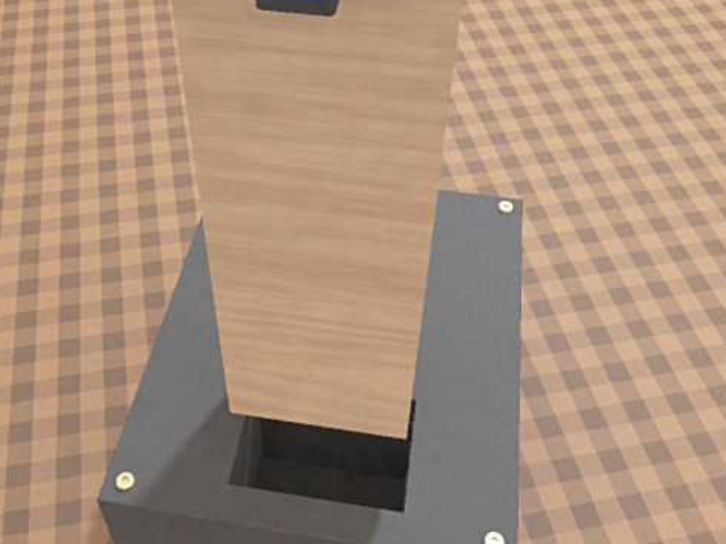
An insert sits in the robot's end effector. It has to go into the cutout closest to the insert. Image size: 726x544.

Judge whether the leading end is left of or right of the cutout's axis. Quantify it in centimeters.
Right, 0.04 cm
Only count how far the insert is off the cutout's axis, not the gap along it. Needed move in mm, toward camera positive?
8.5 mm
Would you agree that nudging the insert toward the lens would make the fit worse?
No
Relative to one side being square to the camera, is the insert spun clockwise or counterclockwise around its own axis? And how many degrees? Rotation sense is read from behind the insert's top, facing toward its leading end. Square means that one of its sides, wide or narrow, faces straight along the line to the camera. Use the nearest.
Clockwise, 9°
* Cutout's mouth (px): x=325, y=440
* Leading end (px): x=327, y=371
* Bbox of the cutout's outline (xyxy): [227, 376, 416, 513]
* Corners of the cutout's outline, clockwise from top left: x=255, y=376, x=416, y=399, x=404, y=513, x=227, y=484
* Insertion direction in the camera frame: [0.00, 0.70, 0.71]
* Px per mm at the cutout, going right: 4.0
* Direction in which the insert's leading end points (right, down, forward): [0.00, 0.70, 0.71]
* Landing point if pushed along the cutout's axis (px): x=327, y=411
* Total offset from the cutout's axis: 0.85 cm
